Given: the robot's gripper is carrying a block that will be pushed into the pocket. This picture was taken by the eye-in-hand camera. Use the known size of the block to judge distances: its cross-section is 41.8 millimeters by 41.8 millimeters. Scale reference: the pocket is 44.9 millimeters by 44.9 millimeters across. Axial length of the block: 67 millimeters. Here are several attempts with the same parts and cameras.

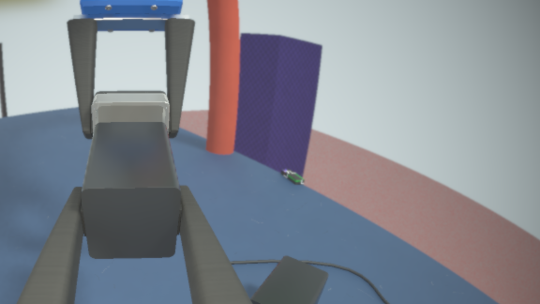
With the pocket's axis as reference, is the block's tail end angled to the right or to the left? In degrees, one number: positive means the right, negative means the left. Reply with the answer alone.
0
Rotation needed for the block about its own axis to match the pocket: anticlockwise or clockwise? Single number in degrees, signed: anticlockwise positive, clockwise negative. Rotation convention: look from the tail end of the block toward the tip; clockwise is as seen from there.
0
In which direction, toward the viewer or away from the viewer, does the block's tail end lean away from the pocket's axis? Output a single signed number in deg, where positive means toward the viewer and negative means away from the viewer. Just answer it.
0
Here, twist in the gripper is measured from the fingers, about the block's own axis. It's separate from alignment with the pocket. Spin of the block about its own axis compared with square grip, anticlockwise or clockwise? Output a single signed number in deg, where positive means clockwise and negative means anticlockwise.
0
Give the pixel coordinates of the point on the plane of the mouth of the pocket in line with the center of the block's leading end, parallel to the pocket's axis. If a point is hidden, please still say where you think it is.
(130, 136)

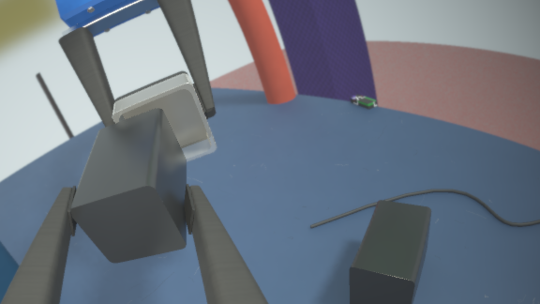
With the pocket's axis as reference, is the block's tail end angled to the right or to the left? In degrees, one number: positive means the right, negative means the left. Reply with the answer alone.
-7
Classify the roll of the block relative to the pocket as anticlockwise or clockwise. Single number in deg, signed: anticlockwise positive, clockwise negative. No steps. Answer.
0
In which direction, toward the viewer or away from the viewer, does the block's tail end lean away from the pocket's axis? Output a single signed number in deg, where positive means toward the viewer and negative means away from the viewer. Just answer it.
-3
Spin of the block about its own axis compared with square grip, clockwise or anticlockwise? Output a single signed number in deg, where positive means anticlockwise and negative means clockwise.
26
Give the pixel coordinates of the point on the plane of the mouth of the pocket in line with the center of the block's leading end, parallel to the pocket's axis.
(142, 144)

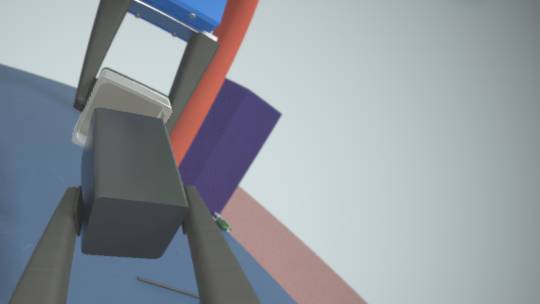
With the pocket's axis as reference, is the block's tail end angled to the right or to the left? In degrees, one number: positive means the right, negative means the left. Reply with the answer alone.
6
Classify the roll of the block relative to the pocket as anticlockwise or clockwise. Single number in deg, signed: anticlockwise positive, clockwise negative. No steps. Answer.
11
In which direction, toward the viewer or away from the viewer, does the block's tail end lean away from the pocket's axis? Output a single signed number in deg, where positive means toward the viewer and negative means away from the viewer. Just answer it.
-10
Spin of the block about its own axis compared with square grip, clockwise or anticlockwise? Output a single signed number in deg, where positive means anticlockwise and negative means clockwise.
-16
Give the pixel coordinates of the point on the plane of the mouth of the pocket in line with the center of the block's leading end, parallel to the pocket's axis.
(121, 129)

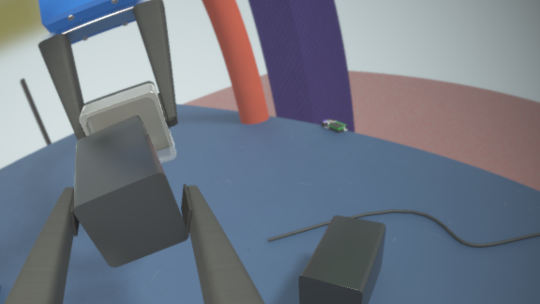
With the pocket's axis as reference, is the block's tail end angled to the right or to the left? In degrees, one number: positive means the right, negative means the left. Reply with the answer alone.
7
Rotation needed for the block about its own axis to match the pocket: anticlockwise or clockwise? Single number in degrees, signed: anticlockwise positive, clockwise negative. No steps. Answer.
-2
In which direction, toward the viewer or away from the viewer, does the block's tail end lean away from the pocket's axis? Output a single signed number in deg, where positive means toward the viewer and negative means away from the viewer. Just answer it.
2
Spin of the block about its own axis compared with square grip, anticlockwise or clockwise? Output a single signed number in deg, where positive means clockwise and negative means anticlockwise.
-22
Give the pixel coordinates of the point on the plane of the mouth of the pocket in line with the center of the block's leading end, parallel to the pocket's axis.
(120, 146)

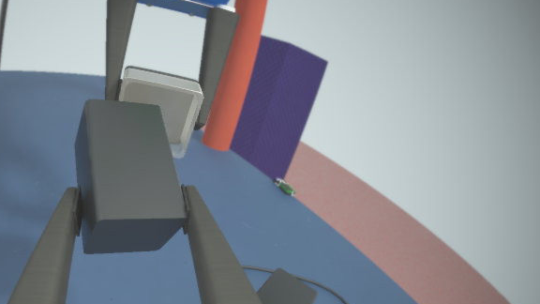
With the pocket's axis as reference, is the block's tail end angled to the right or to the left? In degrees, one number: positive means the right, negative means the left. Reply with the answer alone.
11
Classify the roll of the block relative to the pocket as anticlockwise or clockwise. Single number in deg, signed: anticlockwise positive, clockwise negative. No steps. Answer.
-5
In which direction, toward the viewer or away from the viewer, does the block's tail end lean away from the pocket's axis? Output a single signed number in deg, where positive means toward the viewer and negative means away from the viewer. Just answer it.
-22
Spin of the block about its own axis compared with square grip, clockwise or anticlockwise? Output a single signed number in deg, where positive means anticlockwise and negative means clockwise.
-17
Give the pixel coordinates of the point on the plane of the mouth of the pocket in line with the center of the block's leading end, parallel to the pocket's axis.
(118, 111)

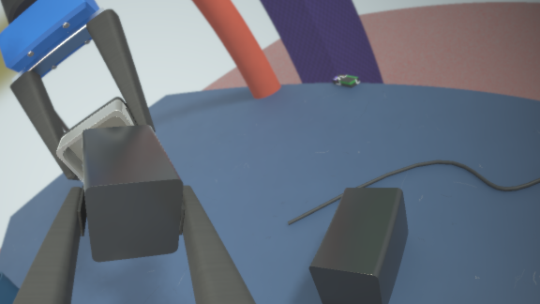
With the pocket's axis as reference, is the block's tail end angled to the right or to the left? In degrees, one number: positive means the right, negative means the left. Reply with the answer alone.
7
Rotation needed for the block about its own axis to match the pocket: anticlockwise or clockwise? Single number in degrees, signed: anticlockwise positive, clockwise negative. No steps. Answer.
35
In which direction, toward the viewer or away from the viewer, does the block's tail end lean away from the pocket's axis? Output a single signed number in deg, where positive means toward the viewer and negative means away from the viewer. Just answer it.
5
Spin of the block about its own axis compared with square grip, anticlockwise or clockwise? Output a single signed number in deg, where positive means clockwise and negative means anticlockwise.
0
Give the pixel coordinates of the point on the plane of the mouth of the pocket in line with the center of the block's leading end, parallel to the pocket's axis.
(118, 154)

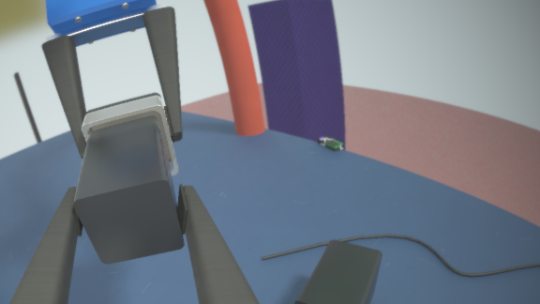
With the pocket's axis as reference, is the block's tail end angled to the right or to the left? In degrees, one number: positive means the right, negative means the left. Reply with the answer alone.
0
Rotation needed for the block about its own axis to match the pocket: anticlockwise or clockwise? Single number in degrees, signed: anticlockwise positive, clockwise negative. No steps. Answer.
0
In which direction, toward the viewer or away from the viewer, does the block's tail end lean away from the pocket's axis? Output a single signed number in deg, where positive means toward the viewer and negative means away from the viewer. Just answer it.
0
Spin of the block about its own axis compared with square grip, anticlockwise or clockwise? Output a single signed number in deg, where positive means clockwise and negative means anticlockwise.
-15
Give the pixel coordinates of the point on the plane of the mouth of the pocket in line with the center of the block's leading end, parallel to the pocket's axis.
(130, 152)

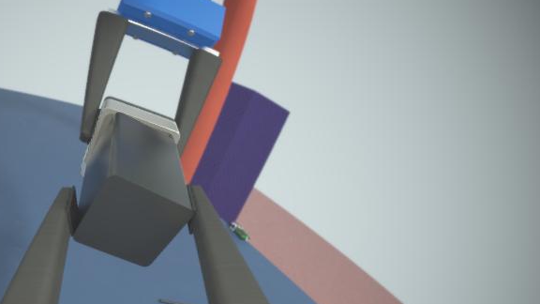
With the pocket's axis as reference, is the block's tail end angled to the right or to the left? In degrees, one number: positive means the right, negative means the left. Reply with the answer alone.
-1
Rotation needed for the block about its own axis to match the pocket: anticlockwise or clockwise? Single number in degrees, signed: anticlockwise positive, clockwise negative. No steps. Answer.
9
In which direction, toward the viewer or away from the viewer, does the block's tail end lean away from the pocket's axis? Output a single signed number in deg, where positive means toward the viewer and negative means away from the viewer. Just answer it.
-2
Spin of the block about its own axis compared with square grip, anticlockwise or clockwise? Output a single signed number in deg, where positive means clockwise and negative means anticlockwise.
30
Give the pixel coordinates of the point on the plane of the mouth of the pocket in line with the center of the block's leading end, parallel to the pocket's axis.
(130, 150)
